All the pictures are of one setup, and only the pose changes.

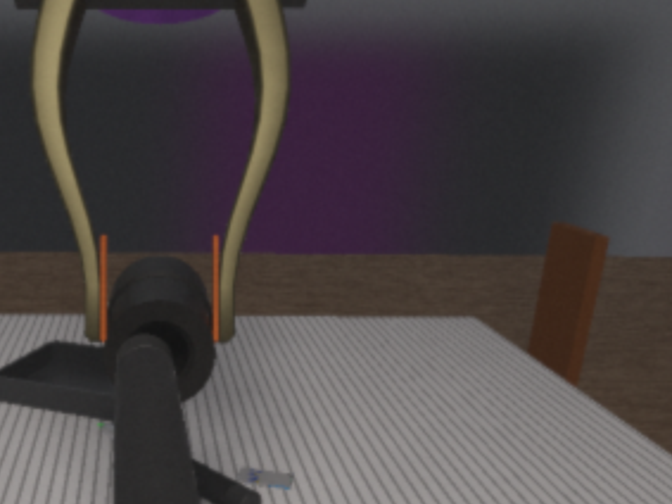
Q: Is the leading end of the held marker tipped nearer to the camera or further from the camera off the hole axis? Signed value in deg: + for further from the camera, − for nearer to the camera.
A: 0
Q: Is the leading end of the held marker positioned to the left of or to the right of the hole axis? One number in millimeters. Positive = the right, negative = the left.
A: -4.7
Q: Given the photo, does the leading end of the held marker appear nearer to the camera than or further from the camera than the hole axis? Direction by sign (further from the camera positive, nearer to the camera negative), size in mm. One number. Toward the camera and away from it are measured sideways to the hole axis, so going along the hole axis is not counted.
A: 1.1

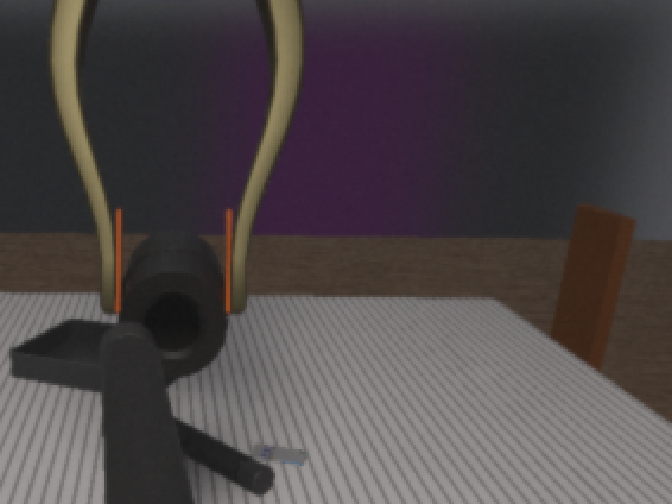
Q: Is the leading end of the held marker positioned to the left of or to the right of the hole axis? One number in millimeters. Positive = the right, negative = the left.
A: -13.2
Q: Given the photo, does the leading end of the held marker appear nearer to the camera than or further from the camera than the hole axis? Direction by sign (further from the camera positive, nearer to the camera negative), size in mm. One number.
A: 4.9
